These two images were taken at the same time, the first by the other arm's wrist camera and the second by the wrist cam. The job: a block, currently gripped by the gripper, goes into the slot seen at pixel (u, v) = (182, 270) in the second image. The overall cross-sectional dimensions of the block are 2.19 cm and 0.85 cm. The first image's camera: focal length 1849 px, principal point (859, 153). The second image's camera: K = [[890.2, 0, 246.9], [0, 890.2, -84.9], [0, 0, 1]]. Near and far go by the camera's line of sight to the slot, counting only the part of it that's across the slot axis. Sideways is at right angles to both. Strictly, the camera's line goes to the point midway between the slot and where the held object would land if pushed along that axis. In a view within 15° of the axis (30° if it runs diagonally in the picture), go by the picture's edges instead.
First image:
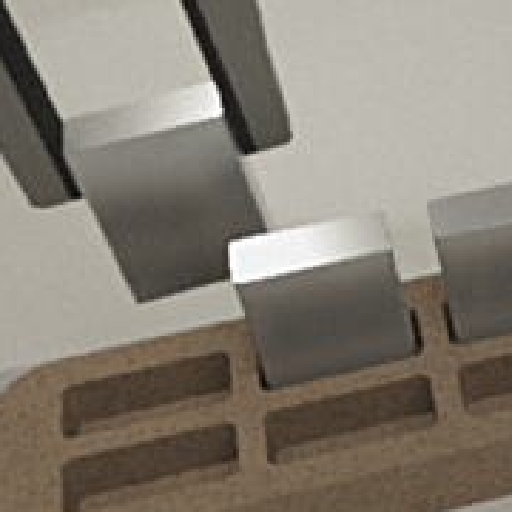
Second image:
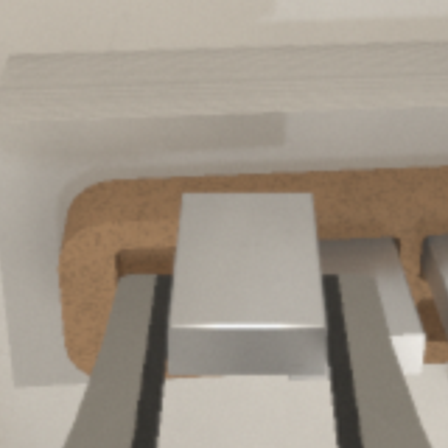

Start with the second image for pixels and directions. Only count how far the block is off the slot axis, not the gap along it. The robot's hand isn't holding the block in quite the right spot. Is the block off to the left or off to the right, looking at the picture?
It's off to the right.
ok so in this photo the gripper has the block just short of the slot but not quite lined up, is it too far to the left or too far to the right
too far to the right
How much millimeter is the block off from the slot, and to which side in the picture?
11.8 mm to the right
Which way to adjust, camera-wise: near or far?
Far.
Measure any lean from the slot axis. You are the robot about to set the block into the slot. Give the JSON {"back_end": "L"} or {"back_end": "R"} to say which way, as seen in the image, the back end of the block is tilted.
{"back_end": "L"}
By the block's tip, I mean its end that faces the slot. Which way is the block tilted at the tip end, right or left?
Right
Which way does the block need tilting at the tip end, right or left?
Left
